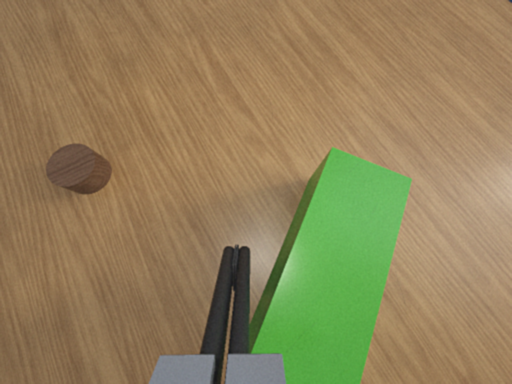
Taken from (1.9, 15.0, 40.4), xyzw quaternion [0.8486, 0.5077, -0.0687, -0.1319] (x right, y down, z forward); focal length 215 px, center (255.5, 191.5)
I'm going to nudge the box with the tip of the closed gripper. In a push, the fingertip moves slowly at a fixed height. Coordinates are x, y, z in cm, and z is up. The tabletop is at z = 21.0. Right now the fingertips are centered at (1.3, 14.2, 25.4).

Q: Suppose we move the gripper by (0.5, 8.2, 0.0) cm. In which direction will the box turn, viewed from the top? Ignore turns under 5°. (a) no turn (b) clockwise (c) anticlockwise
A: b

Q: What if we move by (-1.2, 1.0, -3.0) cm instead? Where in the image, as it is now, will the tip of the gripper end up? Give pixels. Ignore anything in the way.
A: (243, 237)

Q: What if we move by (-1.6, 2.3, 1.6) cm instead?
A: (257, 215)

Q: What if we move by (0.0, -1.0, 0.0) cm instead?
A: (224, 263)

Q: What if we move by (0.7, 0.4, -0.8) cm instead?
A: (248, 263)
